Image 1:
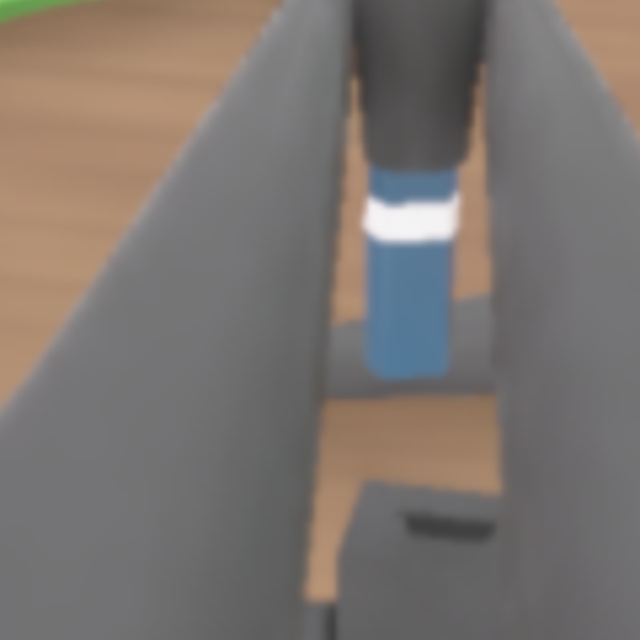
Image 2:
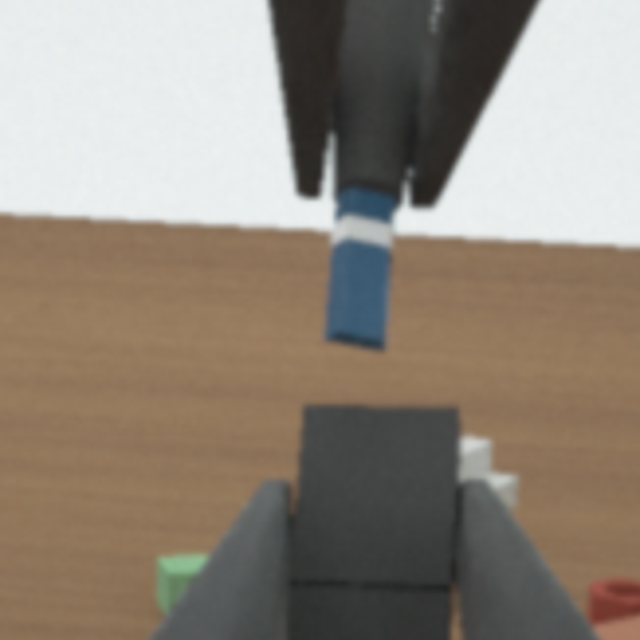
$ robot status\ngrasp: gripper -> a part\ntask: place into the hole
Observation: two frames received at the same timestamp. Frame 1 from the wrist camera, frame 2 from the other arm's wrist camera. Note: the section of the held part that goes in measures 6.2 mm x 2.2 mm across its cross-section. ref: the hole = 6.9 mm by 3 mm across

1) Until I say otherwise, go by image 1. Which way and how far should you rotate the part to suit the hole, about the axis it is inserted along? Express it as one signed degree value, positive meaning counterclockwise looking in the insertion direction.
-20°

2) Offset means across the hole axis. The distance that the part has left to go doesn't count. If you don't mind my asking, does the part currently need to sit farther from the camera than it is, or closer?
closer

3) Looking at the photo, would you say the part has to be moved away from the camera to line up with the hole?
No

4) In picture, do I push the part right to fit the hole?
Yes

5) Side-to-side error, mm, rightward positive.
-2.9 mm
